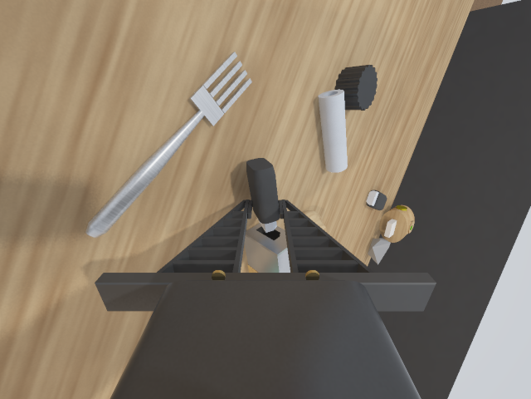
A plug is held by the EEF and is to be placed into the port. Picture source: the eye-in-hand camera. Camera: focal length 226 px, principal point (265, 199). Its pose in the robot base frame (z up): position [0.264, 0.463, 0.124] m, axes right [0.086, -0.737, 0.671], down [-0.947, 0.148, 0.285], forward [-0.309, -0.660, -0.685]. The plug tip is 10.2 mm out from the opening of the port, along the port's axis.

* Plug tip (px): (267, 223)
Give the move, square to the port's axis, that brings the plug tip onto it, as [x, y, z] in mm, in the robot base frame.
[0.7, -2.6, -2.6]
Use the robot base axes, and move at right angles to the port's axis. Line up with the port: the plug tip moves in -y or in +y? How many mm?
2.6 mm -y
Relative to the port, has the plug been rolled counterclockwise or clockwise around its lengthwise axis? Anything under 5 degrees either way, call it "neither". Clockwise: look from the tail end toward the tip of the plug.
Clockwise
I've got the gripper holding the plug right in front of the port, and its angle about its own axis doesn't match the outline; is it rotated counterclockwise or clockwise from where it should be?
It's rotated 23° clockwise from where it should be.
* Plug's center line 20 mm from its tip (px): (264, 199)
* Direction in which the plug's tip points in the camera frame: [0.12, 0.87, 0.48]
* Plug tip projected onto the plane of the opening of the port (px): (268, 235)
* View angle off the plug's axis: 55 degrees
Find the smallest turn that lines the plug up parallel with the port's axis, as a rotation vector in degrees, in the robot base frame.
[0, 0, -1]
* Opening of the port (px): (269, 232)
